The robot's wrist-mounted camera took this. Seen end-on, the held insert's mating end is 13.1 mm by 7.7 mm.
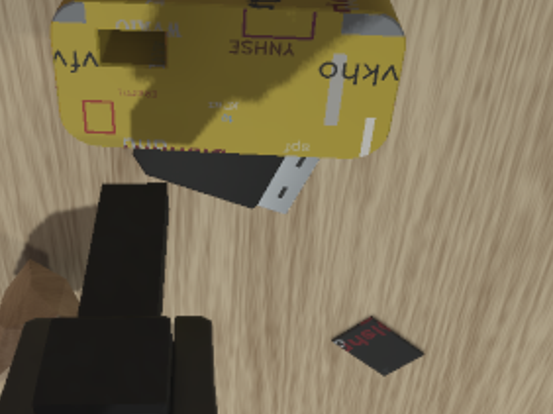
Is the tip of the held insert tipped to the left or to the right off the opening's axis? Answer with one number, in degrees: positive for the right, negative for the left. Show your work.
Tip at [136, 196]
30 mm back along its center line: [118, 337]
If it were straight, that would be at [107, 329]
The difference has a component of 12.5 px to the right
At about 6.1 px/mm, that's 12.5 / 6.1 = 2.0 mm
Its back end leans asin(2.0 / 30) = 4° that way, so its tip points to the left
=> -4

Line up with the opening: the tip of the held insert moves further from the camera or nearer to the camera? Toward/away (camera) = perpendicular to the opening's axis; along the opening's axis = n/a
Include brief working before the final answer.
Tip at [136, 196], opening at [131, 48]
Gap along the axis ≈ 12.5 mm
Pushed straight in, it lands at [144, 155]
Its miss has a component of 100.3 px further from the camera
Scale that way ≈ 3.8 px/mm
Offset = 100.3 / 3.8 = 26.4 mm
=> nearer

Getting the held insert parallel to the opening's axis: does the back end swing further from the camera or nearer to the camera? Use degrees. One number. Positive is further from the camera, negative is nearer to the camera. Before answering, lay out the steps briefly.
If it were straight, the held insert would be seen about 45° from end-on
It's seen about 48° from end-on
Its back end leans 48 - 45 = 3° further from the camera, so its tip points nearer to the camera
=> -3

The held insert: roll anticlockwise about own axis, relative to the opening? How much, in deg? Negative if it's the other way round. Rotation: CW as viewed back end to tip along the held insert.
2
